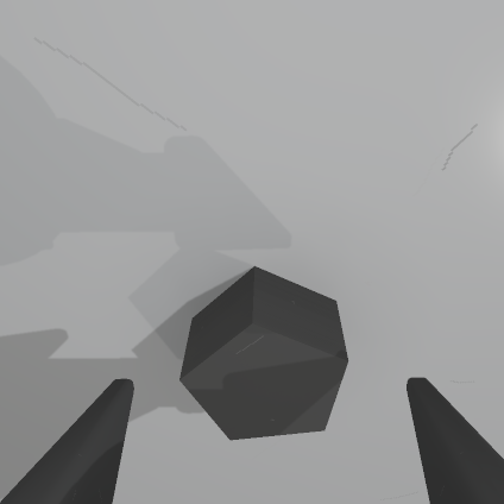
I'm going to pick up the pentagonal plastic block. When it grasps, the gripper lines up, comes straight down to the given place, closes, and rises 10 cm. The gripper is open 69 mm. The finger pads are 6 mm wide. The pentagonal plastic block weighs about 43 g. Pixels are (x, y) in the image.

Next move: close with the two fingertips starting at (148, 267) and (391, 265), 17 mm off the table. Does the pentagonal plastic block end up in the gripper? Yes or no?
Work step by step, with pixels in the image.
Way in: clear.
Between the pads: nothing. They close 8 mm to the side of it.
Answer: No
